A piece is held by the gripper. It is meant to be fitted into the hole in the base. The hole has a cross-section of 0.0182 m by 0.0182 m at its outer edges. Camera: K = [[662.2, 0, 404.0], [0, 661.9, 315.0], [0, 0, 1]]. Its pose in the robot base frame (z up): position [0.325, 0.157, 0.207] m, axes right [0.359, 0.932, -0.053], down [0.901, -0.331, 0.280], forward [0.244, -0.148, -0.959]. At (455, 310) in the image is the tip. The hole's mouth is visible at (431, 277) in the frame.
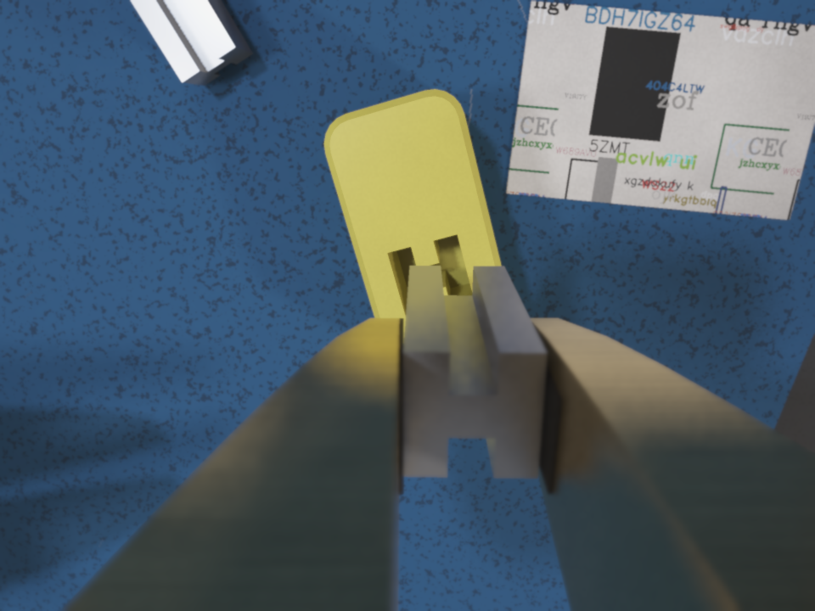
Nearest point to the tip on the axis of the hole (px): (428, 325)
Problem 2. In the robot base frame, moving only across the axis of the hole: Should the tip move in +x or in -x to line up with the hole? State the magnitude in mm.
+x, 1.0 mm
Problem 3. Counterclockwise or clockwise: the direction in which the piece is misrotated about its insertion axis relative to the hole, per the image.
clockwise
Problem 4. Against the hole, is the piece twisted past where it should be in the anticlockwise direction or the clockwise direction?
clockwise
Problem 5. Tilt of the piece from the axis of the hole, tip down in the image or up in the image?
Up
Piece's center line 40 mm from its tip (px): (469, 400)
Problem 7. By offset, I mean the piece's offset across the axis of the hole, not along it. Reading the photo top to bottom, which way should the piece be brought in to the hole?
Toward the bottom
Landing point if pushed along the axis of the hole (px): (452, 266)
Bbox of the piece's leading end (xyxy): [409, 265, 504, 354]
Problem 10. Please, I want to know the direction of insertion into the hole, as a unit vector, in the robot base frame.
[0.00, 0.00, -1.00]
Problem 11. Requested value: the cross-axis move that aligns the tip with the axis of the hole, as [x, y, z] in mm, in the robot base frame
[1.0, -6.0, 0.0]
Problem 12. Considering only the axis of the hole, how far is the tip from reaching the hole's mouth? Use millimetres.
Can't tell exactly when looking along the axis: roughly 37 to 55 mm. A look from the side would settle it.
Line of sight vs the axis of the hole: 13 degrees
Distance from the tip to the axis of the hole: 6.1 mm
